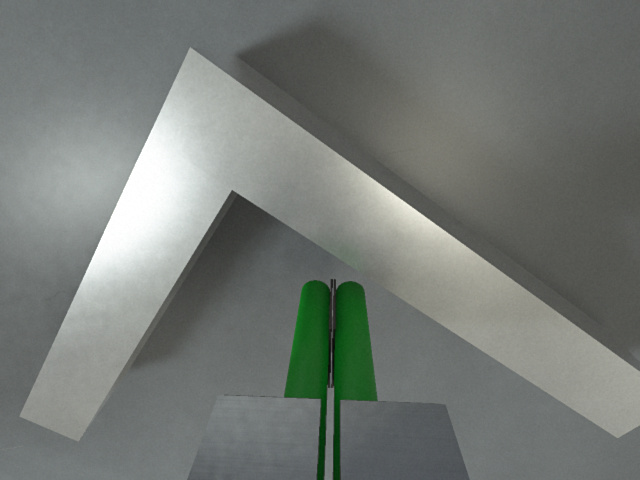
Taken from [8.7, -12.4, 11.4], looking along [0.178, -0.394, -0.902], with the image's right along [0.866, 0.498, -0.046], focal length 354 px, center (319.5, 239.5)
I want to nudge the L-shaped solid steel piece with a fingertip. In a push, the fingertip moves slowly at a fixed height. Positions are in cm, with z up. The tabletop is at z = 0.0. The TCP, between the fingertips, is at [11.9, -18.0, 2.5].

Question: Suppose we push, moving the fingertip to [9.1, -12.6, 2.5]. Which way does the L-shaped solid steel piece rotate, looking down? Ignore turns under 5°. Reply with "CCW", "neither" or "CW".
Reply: CCW

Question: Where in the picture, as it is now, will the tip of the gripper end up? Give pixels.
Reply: [349, 91]

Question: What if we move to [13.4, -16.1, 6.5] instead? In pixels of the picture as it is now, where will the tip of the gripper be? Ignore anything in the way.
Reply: [450, 392]

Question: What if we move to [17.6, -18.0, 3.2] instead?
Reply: [487, 396]

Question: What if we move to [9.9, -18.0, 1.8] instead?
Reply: [278, 265]

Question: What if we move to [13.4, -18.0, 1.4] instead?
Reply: [371, 303]
